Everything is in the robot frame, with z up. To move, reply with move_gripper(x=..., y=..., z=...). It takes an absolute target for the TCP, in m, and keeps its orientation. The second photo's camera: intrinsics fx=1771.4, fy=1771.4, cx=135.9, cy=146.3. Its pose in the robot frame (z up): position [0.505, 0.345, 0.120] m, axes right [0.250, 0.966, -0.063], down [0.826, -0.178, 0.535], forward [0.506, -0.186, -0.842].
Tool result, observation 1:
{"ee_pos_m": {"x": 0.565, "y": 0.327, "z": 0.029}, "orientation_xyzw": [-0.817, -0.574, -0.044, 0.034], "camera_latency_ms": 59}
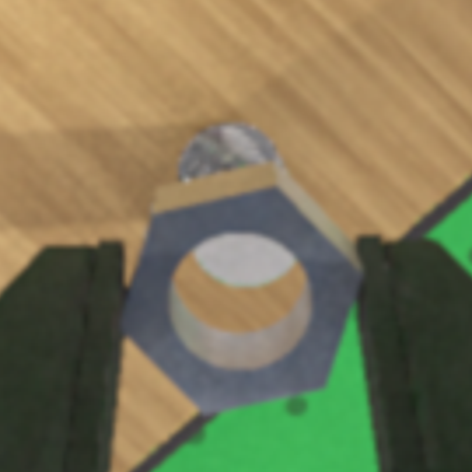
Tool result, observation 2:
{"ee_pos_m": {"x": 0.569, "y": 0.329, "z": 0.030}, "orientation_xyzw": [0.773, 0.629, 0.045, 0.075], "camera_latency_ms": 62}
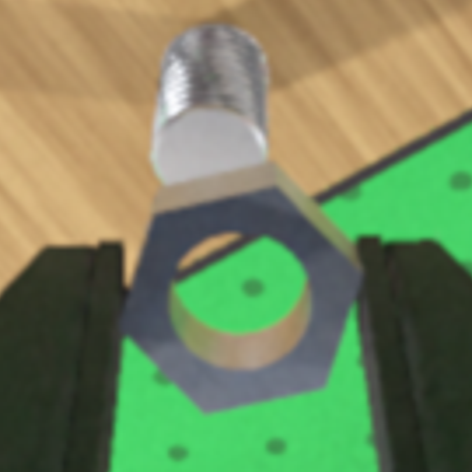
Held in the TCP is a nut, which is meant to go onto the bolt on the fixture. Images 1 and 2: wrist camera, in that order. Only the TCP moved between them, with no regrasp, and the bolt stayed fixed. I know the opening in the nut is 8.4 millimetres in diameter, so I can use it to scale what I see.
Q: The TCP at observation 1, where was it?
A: {"x": 0.565, "y": 0.327, "z": 0.029}
